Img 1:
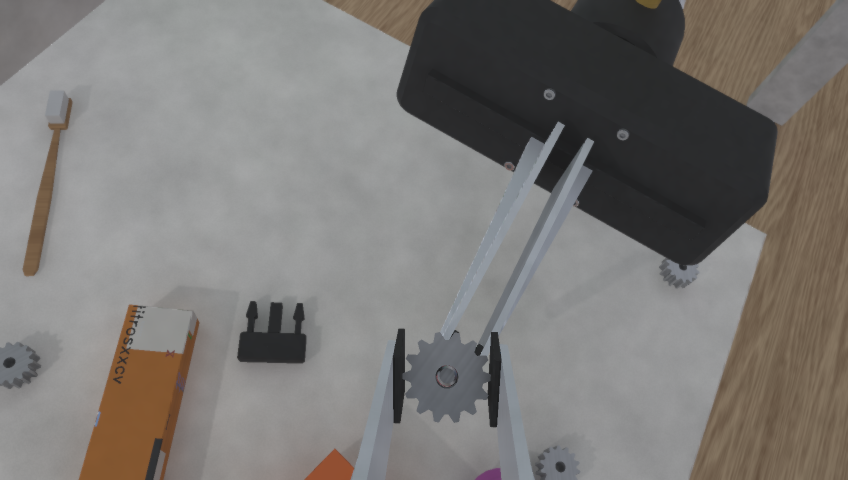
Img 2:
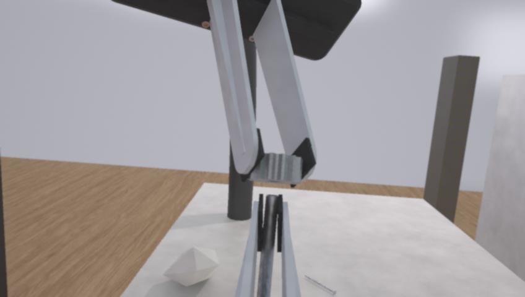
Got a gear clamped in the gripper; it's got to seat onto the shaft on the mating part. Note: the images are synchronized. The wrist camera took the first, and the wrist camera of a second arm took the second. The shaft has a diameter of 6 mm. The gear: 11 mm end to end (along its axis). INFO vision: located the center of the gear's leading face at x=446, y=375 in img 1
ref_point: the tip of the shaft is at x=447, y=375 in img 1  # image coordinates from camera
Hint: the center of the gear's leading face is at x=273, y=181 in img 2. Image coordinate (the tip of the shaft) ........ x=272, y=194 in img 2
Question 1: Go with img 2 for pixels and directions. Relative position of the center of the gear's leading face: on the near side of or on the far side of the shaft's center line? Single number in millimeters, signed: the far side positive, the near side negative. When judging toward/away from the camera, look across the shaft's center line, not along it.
0.0
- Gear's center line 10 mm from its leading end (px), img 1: x=446, y=376
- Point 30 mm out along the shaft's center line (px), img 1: x=447, y=376
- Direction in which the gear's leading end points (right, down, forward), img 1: [0.03, 0.18, 0.98]
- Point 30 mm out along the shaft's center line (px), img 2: x=278, y=129
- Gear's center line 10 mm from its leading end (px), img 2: x=275, y=159
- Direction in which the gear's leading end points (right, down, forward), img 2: [-0.08, 0.98, -0.16]
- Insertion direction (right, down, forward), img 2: [-0.09, 0.99, -0.14]
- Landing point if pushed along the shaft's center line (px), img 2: x=272, y=194
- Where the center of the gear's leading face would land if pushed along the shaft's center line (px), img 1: x=446, y=375
